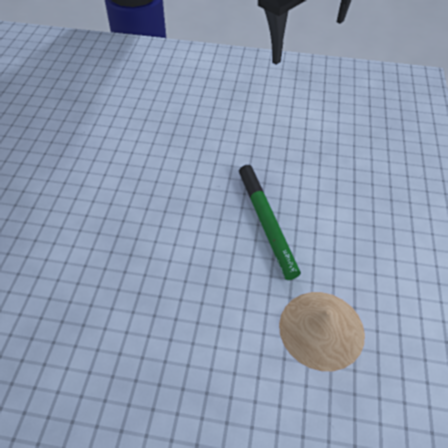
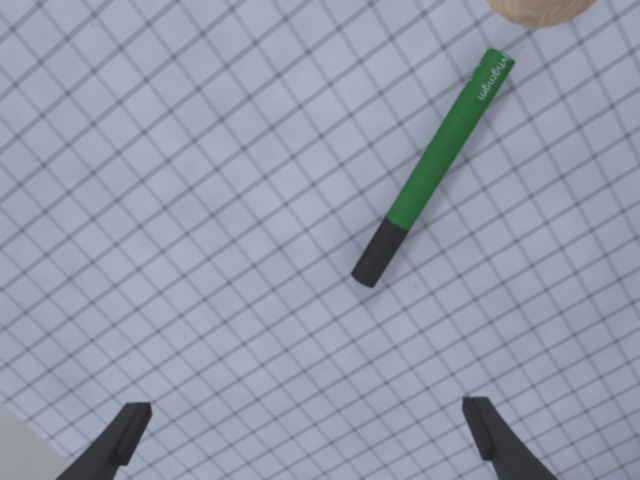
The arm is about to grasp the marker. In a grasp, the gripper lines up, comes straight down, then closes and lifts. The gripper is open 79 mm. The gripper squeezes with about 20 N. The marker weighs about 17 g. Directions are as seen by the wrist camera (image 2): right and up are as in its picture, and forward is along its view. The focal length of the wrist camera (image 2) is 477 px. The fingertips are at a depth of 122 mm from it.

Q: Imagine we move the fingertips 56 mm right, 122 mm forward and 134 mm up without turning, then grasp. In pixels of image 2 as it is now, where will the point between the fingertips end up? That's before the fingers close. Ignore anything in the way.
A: (423, 60)

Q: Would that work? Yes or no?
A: No

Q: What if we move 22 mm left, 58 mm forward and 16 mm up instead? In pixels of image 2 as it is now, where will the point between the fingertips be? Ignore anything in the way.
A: (253, 309)

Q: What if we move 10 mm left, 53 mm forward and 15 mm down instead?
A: (282, 396)

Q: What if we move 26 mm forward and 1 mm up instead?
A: (308, 372)
